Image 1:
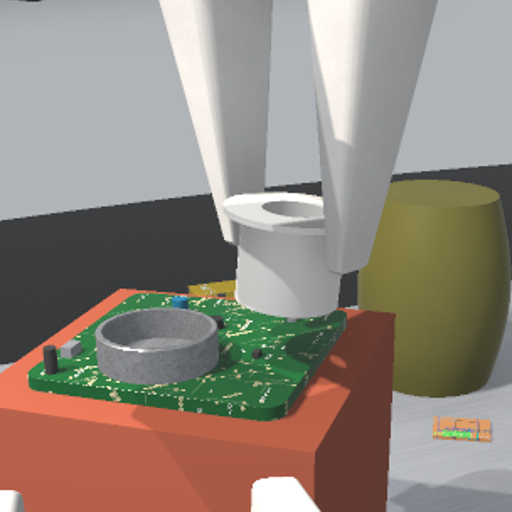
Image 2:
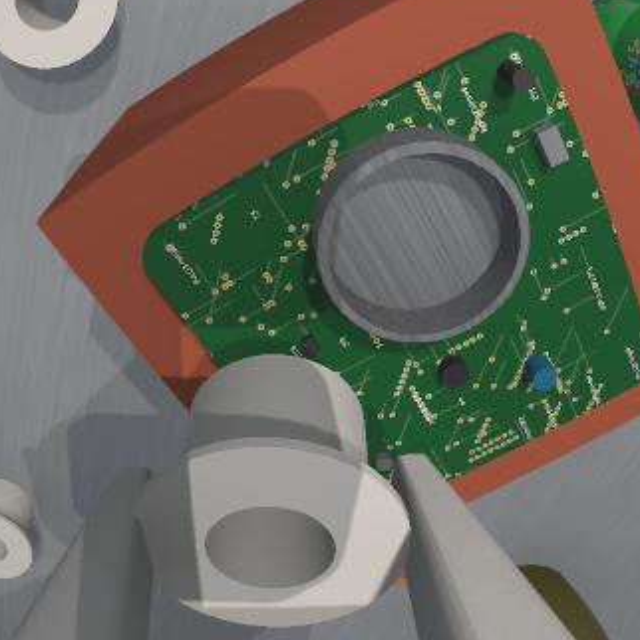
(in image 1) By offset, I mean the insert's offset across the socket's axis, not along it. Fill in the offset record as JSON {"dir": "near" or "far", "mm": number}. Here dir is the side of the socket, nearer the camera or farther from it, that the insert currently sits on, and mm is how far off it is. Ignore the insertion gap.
{"dir": "near", "mm": 1.9}
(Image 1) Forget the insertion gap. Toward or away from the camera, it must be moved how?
Away from the camera
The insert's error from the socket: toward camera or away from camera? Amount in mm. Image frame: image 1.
Toward camera, 1.9 mm.
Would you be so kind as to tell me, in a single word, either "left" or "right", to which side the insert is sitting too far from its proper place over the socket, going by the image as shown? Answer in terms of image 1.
right
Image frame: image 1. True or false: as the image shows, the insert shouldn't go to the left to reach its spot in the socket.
False
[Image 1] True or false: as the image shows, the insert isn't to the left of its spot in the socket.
True
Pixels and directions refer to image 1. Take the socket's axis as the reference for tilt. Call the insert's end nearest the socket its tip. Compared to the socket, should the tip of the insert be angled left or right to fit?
Right.
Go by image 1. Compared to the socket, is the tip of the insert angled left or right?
Left.
